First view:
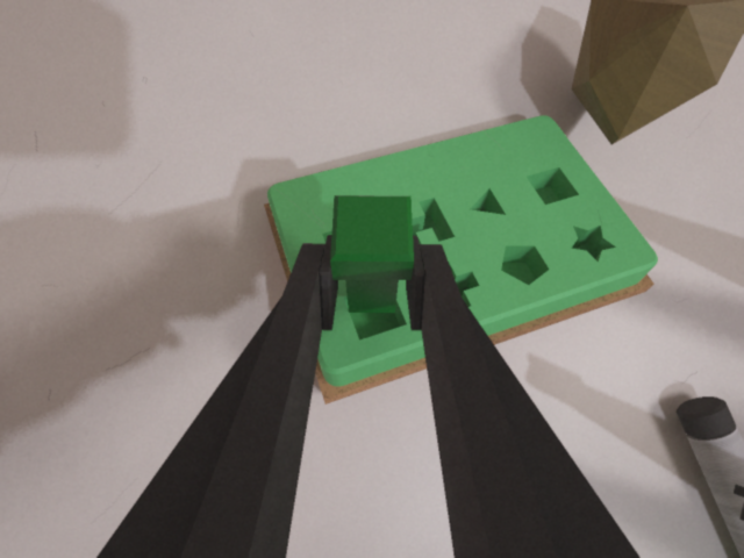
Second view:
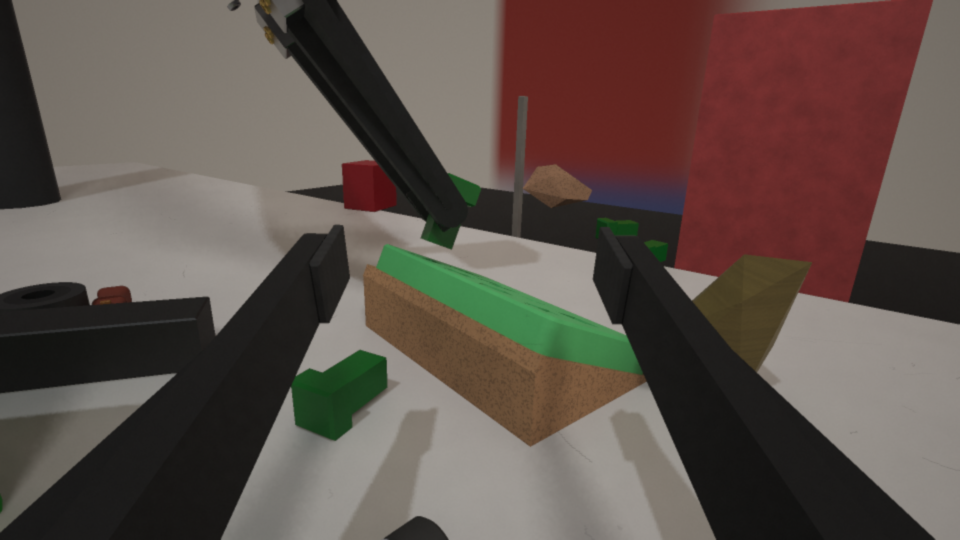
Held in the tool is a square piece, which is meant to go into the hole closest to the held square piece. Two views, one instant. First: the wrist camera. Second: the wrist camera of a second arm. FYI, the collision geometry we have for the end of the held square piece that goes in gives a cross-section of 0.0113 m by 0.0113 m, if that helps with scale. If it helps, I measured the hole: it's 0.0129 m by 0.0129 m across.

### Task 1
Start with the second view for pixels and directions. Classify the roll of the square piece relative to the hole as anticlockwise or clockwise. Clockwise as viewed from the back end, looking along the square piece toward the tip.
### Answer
Clockwise
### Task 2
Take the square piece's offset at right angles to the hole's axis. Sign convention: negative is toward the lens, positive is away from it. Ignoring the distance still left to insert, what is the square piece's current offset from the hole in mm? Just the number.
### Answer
1.3
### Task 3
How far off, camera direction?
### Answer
1.3 mm too far from the camera.
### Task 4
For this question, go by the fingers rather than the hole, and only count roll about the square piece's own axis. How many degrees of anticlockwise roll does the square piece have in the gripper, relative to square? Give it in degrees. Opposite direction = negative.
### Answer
0
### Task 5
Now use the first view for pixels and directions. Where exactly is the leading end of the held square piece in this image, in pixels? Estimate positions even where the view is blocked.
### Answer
(372, 292)
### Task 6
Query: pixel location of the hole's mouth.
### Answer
(375, 310)
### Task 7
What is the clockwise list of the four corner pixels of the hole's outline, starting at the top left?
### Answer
(343, 297), (389, 283), (407, 324), (359, 340)
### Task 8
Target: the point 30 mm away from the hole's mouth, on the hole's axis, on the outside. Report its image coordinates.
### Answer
(376, 246)
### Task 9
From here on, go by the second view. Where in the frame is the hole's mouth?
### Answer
(426, 259)
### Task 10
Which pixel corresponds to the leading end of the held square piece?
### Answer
(435, 244)
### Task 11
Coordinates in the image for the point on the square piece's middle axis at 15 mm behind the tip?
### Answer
(447, 210)
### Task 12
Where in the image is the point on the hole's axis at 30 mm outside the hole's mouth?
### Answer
(451, 191)
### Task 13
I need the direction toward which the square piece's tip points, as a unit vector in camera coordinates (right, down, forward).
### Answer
[-0.34, 0.94, 0.03]
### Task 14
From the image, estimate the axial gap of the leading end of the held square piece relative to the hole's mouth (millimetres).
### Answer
7.2
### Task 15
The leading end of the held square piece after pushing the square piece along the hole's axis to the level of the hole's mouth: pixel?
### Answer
(429, 260)
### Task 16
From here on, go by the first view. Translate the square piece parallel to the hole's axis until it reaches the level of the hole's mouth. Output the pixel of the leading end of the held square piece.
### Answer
(371, 305)
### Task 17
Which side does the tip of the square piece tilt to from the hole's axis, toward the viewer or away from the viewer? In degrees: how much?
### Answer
1° away
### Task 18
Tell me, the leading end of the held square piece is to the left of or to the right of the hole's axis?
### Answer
Left
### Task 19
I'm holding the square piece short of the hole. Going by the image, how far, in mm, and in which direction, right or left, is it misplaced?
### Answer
0.8 mm, left
